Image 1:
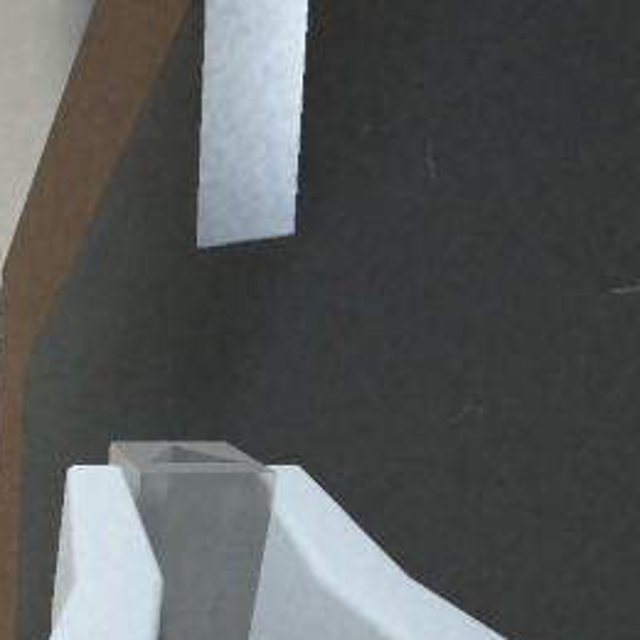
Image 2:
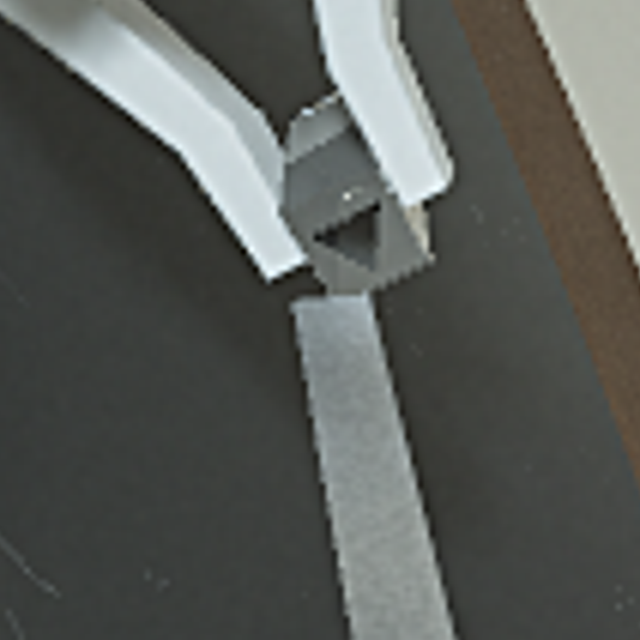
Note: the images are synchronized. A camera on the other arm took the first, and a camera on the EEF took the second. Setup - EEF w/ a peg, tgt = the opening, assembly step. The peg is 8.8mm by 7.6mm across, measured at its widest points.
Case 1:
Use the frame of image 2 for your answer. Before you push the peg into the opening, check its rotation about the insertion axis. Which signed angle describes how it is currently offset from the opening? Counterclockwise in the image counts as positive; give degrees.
-28°
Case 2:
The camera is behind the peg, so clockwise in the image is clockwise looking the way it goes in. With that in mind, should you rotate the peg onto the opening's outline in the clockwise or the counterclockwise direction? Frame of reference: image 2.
Rotate it in the counterclockwise direction.
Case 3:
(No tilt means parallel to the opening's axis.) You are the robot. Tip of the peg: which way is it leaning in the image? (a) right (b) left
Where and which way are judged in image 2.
b
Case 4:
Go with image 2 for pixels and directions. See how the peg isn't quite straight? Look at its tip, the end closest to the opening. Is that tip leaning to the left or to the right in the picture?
Left
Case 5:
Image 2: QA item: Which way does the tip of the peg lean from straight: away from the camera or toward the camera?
The tip leans 11° toward the camera.
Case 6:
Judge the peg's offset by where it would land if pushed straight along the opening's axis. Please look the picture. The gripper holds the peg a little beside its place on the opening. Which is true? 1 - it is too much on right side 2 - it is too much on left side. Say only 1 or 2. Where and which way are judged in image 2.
2
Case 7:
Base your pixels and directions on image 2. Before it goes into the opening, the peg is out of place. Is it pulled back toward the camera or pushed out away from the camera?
Pushed out
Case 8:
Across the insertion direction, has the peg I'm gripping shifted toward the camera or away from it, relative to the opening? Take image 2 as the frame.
It has shifted away from the camera.
